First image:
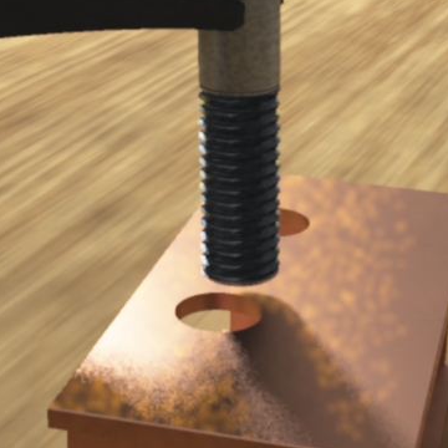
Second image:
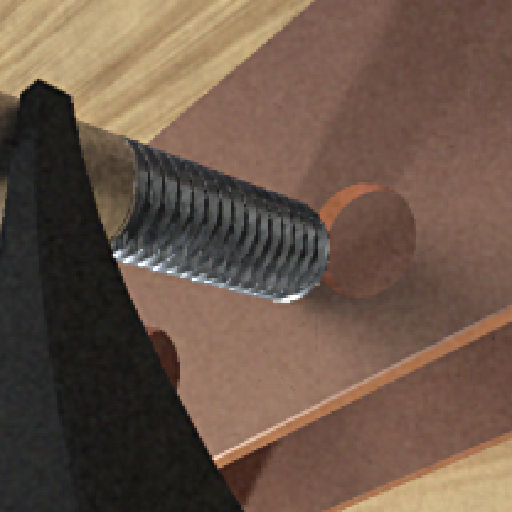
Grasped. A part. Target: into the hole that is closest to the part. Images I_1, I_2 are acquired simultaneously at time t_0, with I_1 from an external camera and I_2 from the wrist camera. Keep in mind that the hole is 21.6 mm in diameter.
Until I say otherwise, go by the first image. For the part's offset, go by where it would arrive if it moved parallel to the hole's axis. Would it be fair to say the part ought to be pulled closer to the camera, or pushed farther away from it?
pulled
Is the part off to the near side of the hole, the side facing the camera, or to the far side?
far
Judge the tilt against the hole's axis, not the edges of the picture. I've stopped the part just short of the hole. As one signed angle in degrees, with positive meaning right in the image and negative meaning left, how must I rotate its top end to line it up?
2°
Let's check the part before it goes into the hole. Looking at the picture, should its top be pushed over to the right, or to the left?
Right
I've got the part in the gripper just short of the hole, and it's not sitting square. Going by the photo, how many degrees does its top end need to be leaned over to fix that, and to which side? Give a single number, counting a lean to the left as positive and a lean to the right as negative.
-2°
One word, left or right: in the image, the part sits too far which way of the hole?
right
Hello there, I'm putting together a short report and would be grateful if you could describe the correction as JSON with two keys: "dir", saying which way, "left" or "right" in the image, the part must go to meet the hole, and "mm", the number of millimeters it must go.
{"dir": "left", "mm": 5.2}
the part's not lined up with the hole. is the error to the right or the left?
to the right
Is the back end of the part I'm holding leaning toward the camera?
No.
